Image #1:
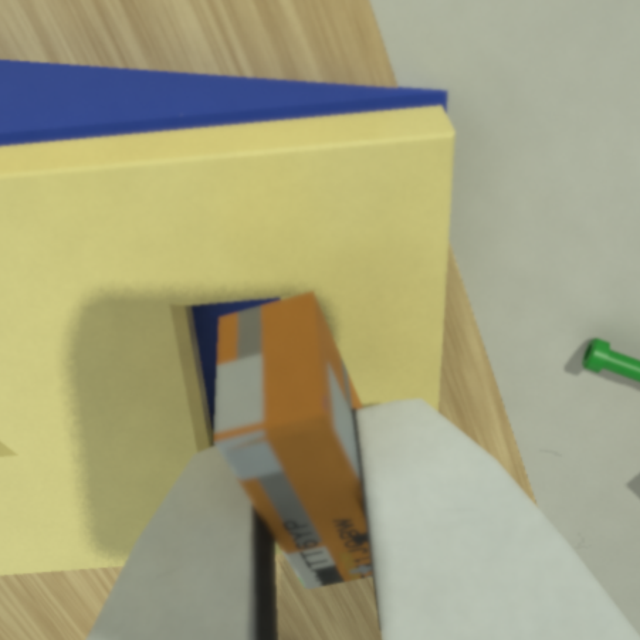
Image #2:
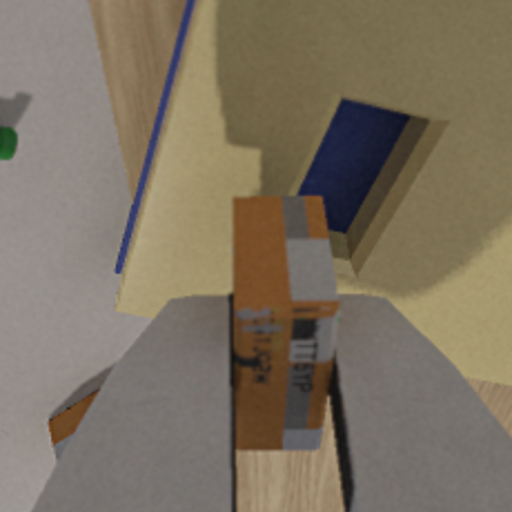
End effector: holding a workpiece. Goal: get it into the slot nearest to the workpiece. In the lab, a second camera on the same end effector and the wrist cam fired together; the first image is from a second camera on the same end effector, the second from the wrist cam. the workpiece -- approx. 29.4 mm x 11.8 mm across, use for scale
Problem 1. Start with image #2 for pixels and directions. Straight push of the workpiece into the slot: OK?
No. Swing the workpiece's rear end 2 degrees left and 2 degrees farther from the camera, pivoting on its leading end. Roll it 15 degrees clockwise, as seen from its rear end. Move the workpiece 11 mm right and 5 mm closer to the camera. Then push it straight in.
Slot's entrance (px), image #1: (243, 391)
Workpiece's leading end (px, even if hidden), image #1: (304, 380)
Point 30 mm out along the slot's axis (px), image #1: (247, 575)
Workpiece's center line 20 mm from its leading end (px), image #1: (313, 513)
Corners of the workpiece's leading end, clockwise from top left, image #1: (227, 316), (308, 293), (371, 437), (300, 454)
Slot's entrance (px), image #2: (346, 195)
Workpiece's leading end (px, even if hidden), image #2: (273, 268)
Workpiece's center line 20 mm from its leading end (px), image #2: (282, 388)
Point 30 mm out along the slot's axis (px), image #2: (370, 374)
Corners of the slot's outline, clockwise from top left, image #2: (342, 105), (433, 127), (350, 268), (273, 253)
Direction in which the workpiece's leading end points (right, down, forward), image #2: [0.00, -0.62, 0.78]
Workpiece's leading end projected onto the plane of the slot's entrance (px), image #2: (272, 225)
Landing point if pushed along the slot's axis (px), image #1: (299, 337)
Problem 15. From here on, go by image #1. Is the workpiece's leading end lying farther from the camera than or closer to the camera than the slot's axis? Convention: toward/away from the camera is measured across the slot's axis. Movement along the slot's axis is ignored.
Closer
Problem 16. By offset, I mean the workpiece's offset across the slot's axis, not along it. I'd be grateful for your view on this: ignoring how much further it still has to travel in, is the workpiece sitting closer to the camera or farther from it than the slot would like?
closer
